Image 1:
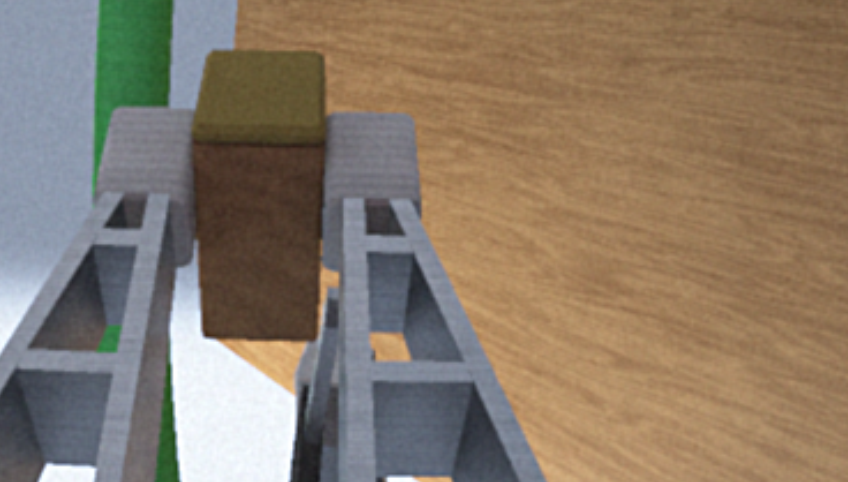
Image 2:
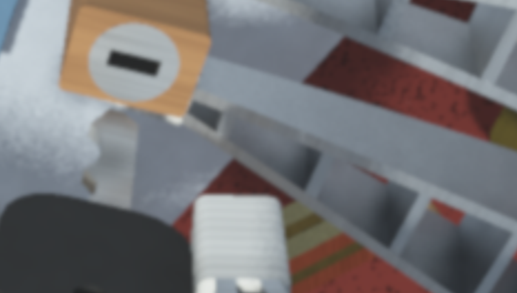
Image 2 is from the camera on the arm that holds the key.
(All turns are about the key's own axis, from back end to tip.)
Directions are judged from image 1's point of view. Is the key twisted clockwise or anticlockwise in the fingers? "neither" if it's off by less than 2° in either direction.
anticlockwise
